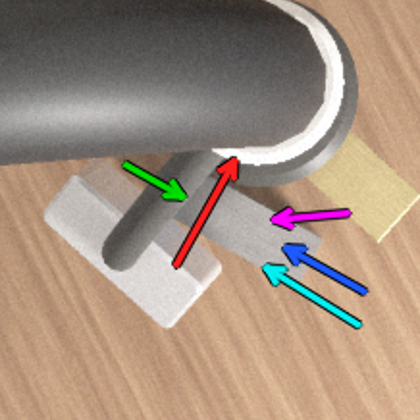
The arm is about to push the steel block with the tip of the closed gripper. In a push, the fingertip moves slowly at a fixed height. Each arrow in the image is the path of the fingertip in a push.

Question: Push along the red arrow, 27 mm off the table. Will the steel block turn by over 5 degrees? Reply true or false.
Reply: true

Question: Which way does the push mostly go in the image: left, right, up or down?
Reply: up

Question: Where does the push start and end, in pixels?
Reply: From [176, 264] to [234, 161]
